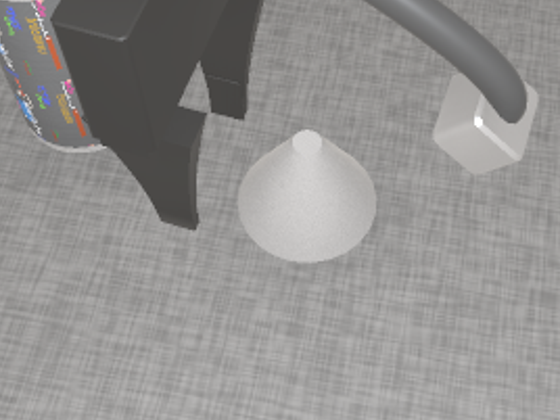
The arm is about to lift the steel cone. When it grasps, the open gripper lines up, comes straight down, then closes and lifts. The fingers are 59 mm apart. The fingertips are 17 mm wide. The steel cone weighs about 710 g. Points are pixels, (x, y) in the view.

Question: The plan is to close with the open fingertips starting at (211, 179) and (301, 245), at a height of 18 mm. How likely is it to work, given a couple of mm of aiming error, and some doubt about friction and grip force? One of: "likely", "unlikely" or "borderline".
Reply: unlikely
